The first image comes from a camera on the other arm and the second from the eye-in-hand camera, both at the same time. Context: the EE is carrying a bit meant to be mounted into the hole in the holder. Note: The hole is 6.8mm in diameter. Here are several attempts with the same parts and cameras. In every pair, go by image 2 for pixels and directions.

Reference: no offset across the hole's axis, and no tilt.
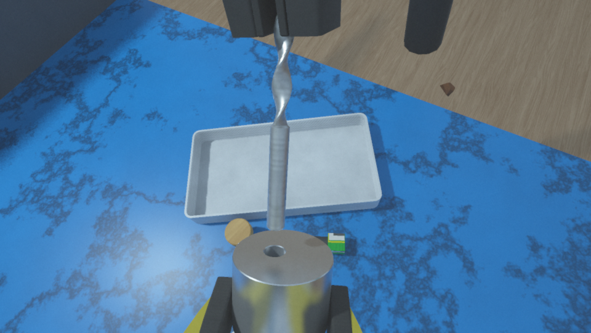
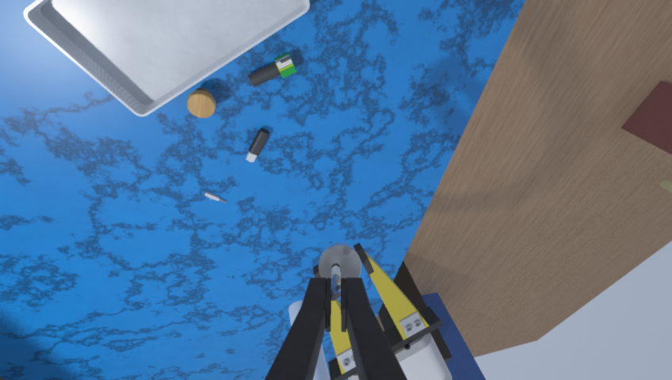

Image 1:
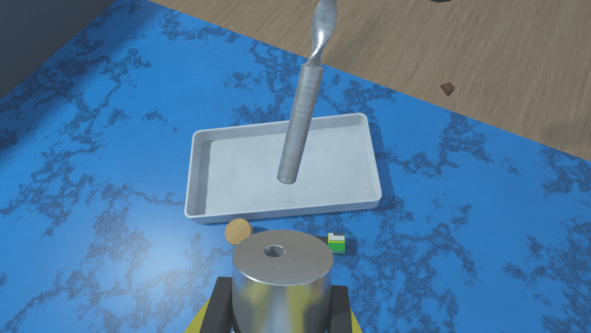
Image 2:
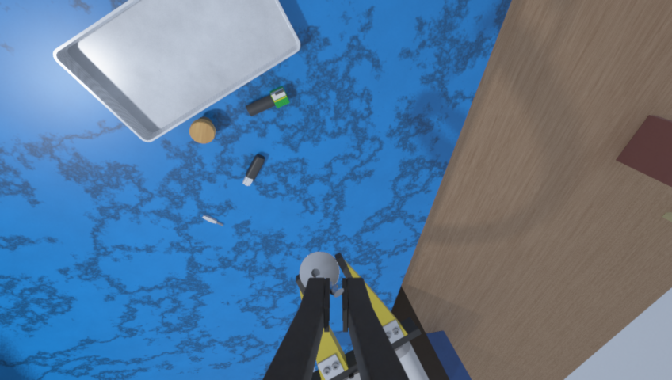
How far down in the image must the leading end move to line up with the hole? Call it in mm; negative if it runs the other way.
-2.6
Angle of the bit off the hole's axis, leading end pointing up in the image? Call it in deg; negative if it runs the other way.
+0.2
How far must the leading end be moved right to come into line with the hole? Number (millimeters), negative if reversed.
-4.5
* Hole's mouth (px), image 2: [315, 273]
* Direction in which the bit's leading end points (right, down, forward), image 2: [-0.19, 0.20, 0.96]
